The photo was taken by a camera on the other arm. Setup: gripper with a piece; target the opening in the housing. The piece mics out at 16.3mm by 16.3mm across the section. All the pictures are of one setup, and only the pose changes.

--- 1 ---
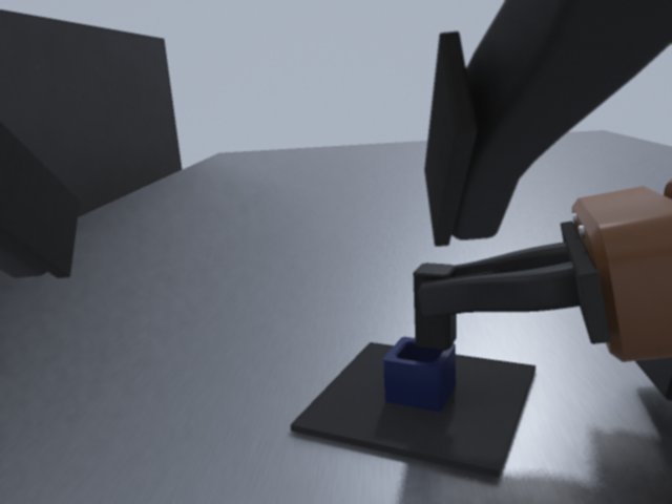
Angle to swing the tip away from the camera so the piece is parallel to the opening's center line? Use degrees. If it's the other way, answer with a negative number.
0
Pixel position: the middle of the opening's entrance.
[419, 351]

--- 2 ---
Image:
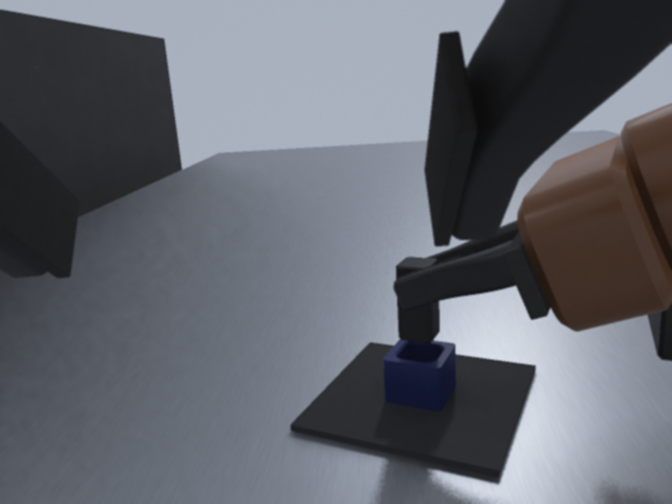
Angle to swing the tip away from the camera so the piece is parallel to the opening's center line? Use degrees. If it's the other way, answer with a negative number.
0
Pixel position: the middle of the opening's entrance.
[419, 351]

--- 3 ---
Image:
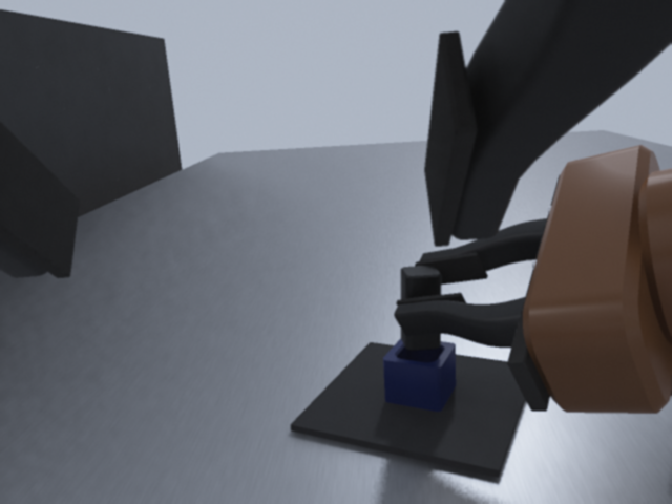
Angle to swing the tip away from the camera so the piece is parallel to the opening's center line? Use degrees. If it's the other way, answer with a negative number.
1
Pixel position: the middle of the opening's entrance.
[419, 351]

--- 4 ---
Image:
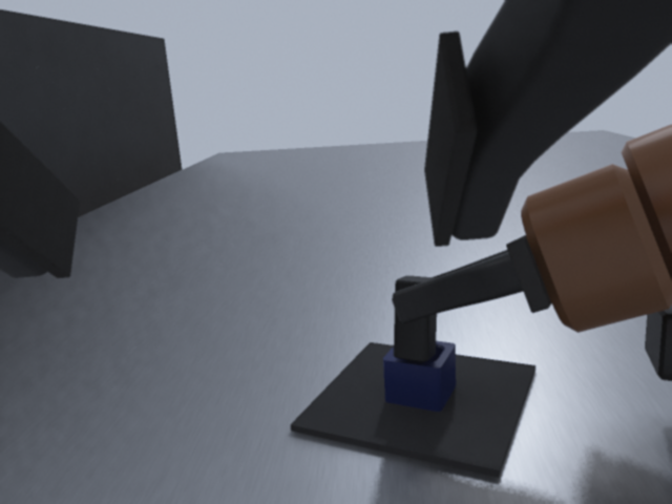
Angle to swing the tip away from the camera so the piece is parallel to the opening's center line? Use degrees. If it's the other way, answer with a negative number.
10
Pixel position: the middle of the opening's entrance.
[419, 351]

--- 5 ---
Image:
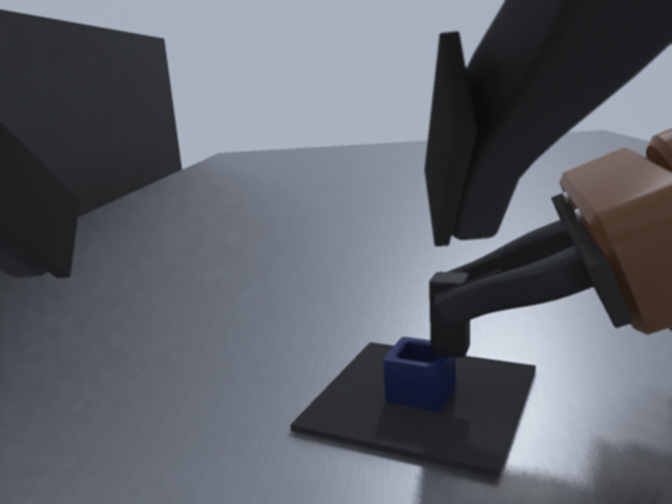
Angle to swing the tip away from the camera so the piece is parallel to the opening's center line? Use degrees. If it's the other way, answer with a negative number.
1
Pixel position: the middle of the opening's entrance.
[419, 351]

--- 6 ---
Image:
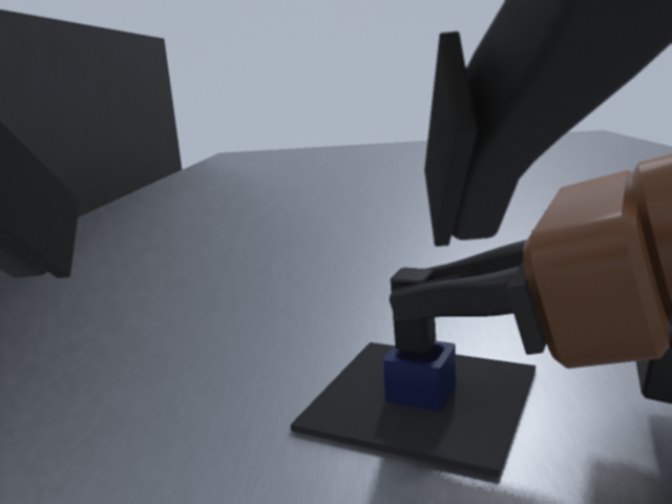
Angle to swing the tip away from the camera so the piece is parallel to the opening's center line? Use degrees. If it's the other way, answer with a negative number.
-2
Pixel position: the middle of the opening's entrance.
[419, 351]

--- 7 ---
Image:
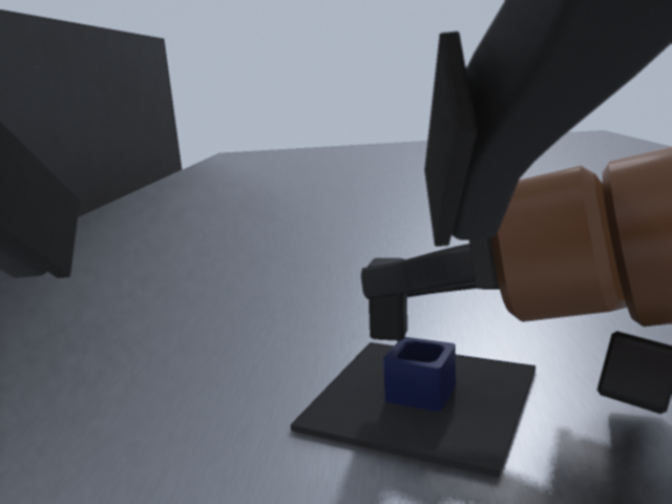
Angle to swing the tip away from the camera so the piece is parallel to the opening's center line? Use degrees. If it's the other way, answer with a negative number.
2
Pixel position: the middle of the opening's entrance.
[419, 351]

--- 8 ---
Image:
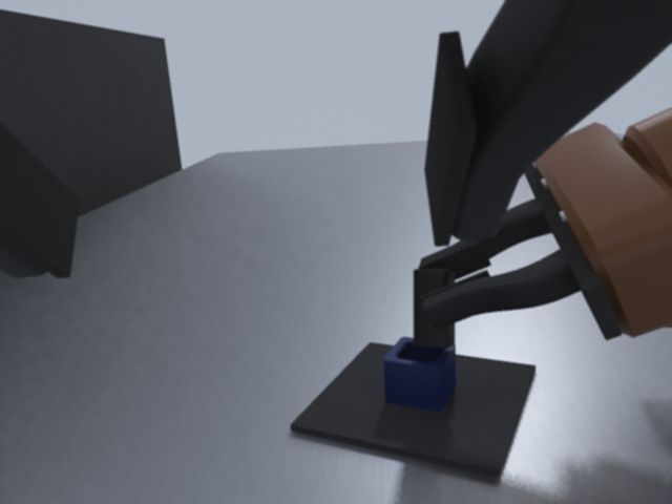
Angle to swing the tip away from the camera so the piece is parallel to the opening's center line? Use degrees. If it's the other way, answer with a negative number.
17
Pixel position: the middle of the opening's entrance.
[419, 351]
